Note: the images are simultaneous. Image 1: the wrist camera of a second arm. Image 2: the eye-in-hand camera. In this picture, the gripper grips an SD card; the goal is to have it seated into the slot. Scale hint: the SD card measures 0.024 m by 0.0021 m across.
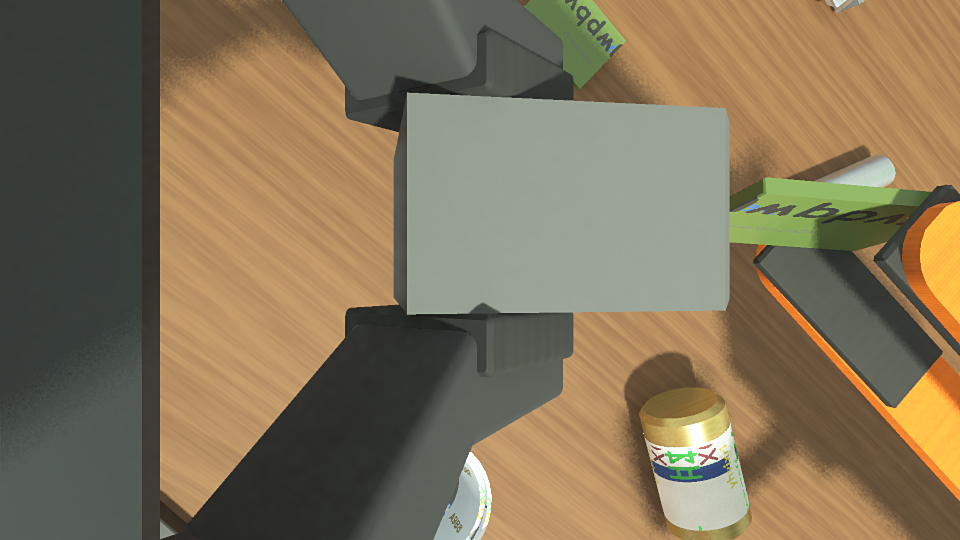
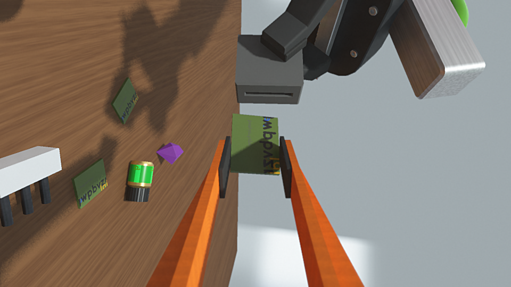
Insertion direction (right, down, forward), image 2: [0.03, -0.92, 0.39]

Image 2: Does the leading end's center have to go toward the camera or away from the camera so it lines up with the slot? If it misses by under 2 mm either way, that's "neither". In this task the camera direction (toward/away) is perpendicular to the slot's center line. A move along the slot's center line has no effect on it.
Toward
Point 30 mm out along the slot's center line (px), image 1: (865, 230)

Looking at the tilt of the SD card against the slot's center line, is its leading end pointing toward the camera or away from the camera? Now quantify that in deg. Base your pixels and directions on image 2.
Away, 3°
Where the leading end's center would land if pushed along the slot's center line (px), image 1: (633, 210)
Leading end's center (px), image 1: (713, 211)
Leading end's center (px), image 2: (255, 116)
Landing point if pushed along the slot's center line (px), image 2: (255, 97)
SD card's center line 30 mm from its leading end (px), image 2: (255, 169)
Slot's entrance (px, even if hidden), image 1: (656, 227)

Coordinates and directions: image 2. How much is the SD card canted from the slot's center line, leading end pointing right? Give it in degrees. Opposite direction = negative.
-2

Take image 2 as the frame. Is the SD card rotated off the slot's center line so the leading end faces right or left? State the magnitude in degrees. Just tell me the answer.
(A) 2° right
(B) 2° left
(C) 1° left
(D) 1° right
B
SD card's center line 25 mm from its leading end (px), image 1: (873, 224)
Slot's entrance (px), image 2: (268, 94)

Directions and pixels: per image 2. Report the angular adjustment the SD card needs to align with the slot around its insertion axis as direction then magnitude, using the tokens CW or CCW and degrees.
CCW 10

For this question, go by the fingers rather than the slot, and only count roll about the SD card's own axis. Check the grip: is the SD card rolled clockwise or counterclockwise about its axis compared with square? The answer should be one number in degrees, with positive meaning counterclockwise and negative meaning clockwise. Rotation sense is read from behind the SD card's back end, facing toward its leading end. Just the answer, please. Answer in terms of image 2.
-10
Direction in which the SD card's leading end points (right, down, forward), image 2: [0.00, -0.90, 0.45]

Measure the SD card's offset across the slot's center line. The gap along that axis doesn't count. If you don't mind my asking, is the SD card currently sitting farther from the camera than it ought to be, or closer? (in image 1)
farther

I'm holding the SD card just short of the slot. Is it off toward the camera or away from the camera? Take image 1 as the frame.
It's off away from the camera.
